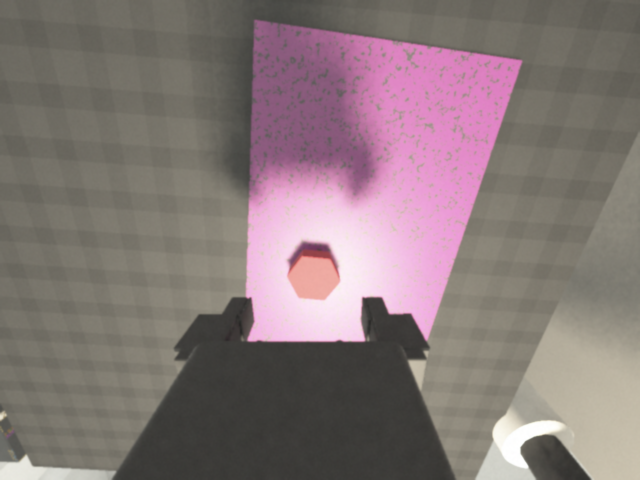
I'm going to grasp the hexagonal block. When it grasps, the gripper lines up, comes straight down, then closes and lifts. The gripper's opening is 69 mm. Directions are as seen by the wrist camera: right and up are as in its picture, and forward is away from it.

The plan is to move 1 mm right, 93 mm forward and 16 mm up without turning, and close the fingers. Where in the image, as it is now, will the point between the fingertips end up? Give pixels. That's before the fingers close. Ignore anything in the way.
(313, 267)

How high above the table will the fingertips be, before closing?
7 mm

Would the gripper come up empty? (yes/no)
no

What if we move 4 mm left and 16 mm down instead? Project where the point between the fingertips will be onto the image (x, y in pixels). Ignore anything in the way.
(301, 334)

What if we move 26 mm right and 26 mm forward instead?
(343, 299)
